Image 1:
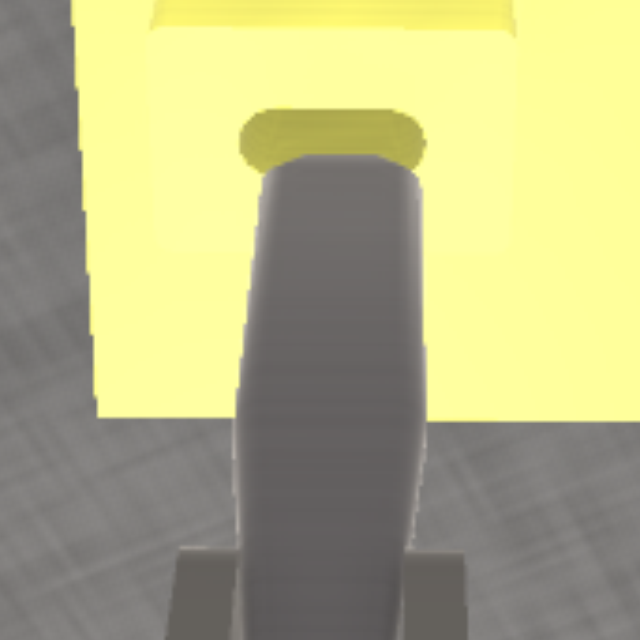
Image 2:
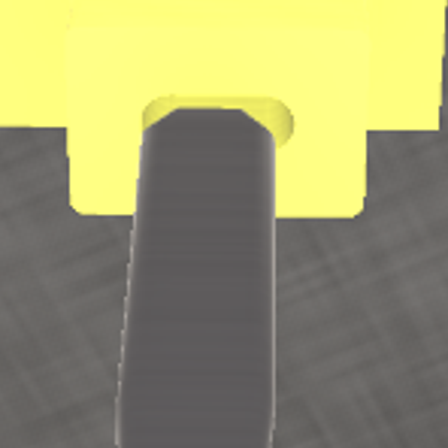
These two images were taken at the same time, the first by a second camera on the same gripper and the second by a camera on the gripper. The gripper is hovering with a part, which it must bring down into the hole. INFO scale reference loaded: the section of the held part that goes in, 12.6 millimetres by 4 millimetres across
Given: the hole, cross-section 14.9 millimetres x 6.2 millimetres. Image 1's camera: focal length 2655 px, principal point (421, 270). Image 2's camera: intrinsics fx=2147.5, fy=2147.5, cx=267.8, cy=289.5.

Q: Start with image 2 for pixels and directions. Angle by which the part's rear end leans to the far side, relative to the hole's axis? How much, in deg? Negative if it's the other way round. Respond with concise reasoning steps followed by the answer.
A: If it were straight, the part would be seen about 27° from end-on
It's seen about 33° from end-on
Its rear end leans 33 - 27 = 6° to the far side, so its leading end points to the near side
=> 6
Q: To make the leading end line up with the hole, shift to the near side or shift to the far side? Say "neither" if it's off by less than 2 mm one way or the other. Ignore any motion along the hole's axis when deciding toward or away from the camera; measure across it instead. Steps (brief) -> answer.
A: Image 2: leading end at (208, 118), hole at (217, 124)
Image 1: leading end at (342, 168), hole at (332, 143)
Let g be the gap along the axis, d the offset away from image 2's camera, and s the offset to the right in image 2
s ≈ -0.8 mm
In image 2 it looks -0.5 mm out along the axis: 0.46 g + 0.89 d = -0.5
In image 1 it looks 1.9 mm out along the axis: 0.48 g - 0.88 d + 0.01 s = 1.9
Solving: g = 1.5 mm, d = -1.3 mm
=> neither
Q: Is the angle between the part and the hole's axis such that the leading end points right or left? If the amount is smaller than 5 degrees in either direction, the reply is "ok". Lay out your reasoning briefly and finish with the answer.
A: Leading end at (208, 118)
30 mm back along its center line: (200, 312)
If it were straight, that would be at (201, 282)
The difference has a component of 0.0 px left
At about 11.96 px/mm, that's 0.0 / 11.96 = 0.0 mm
Its rear end leans asin(0.0 / 30) = 0° that way
=> ok
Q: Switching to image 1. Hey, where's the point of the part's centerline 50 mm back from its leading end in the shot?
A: (326, 490)
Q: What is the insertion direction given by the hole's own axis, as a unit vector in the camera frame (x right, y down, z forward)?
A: [0.00, -0.52, 0.85]
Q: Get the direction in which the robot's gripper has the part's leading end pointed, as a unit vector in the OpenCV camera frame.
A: [-0.01, -0.43, 0.90]
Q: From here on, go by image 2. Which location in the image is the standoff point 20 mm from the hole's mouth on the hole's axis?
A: (213, 227)
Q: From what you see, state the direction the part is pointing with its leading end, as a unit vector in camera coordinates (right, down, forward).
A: [0.00, -0.61, 0.79]
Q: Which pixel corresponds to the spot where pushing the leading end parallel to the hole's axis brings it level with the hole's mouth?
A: (209, 111)
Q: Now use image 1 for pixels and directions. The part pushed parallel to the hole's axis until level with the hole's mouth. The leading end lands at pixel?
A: (342, 158)
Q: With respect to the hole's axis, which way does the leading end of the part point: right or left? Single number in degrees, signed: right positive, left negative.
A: 0
